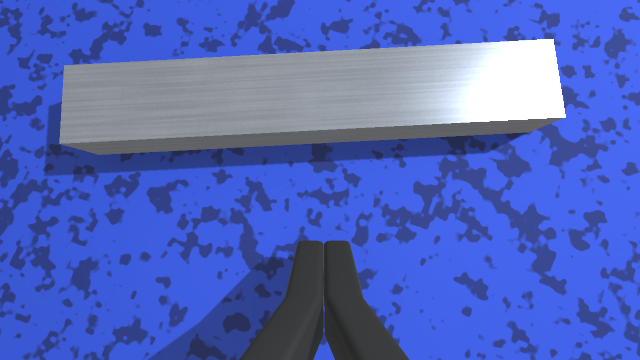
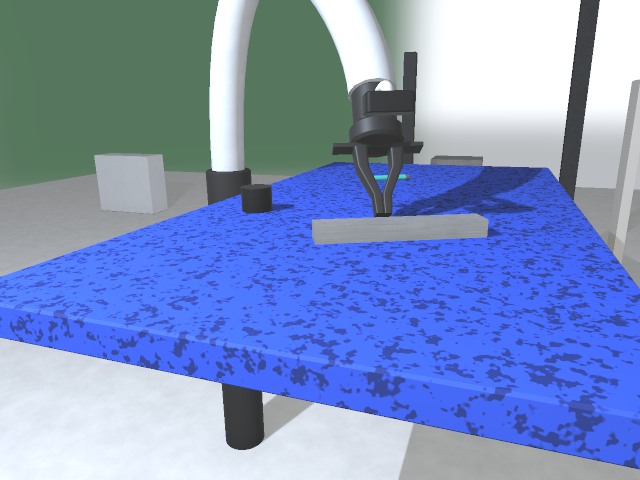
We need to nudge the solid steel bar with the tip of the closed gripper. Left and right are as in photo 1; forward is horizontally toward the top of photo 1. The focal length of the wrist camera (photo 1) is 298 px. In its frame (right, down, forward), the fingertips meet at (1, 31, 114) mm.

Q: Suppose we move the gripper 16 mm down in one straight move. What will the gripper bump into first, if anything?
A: The table
